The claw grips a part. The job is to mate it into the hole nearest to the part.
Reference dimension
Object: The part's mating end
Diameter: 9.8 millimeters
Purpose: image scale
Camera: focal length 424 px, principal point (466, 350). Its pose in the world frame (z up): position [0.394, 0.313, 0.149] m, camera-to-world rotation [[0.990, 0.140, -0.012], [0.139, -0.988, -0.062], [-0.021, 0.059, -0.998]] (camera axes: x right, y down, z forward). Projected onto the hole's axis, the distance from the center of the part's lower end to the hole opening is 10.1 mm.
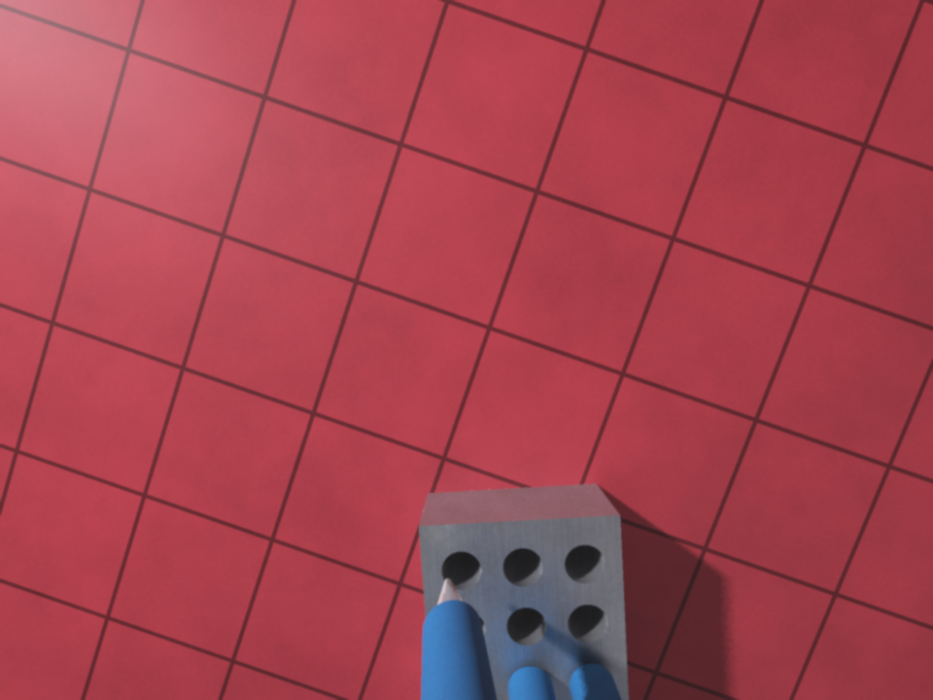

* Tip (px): (448, 582)
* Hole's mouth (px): (461, 570)
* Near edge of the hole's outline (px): (463, 551)
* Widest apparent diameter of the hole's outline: 40 px
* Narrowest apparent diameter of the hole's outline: 38 px
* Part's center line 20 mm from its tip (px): (452, 625)
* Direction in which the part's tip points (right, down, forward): [-0.09, 0.04, 1.00]
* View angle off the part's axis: 27°
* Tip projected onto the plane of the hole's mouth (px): (450, 561)
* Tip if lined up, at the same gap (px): (460, 591)

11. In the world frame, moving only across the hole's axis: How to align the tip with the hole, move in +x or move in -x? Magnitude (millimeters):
3.8 mm +x

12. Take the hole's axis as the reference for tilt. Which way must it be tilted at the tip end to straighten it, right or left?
right

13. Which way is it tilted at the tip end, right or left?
left

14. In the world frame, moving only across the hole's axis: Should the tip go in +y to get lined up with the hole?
No

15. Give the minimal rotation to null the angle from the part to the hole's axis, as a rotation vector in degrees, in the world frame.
[6, -5, 0]

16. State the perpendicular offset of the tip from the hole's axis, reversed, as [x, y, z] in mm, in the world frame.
[3.8, -2.3, 0.0]

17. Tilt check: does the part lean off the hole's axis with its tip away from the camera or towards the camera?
Away

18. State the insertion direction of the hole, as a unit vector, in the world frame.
[0.00, 0.00, -1.00]

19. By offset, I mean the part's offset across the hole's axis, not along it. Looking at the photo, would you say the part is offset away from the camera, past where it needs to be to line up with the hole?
No
